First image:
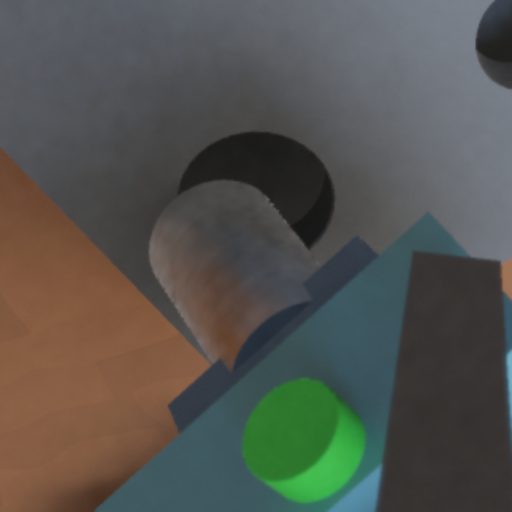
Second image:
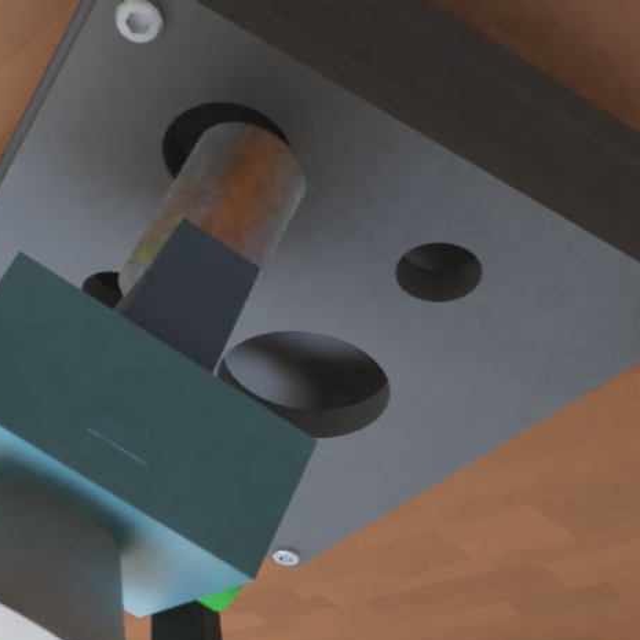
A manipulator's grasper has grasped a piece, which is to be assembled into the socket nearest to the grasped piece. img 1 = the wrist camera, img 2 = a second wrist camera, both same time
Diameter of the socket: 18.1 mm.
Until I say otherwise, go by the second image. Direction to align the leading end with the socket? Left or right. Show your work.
Leading end at (253, 164), socket at (226, 157)
Gap along the axis ≈ 5.1 mm
Pushed straight in, it lands at (258, 138)
Its miss has a component of 27.3 px right
Scale that way ≈ 7.22 px/mm
Offset = 27.3 / 7.22 = 3.8 mm
=> Left

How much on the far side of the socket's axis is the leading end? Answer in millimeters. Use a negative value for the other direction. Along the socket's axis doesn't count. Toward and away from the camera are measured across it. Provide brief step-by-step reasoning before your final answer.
The second image: leading end at (253, 164), socket at (226, 157)
The first image: leading end at (213, 238), socket at (257, 203)
Let g be the gap along the axis, d the offset away from the second image's camera, and s the offset to the right in the second image
s ≈ 3.8 mm
In the second image it looks 0.1 mm out along the axis: 0.67 g + 0.74 d - 0.01 s = 0.1
In the first image it looks 3.2 mm out along the axis: 0.54 g - 0.6 d - 0.59 s = 3.2
Solving: g = 5.1 mm, d = -4.5 mm
=> -4.5

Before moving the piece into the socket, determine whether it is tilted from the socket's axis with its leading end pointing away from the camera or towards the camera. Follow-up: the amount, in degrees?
10° towards

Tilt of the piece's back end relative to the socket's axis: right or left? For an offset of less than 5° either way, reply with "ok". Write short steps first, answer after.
Leading end at (253, 164)
50 mm back along its center line: (80, 471)
If it were straight, that would be at (184, 472)
The difference has a component of 104.1 px left
At about 8.67 px/mm, that's 104.1 / 8.67 = 12.0 mm
Its back end leans asin(12.0 / 50) = 14° that way, so its leading end points right
=> Left
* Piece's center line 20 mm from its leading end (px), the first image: (284, 339)
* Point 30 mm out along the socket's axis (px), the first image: (288, 364)
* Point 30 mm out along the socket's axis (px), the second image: (187, 318)
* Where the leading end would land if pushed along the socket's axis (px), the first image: (209, 213)

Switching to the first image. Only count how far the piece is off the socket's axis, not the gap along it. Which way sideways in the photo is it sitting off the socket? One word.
left

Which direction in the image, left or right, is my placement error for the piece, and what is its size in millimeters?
Left, 5.7 mm

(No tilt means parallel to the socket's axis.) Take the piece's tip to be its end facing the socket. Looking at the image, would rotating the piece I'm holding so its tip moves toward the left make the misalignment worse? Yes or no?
Yes

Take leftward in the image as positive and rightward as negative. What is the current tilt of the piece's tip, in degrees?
17°
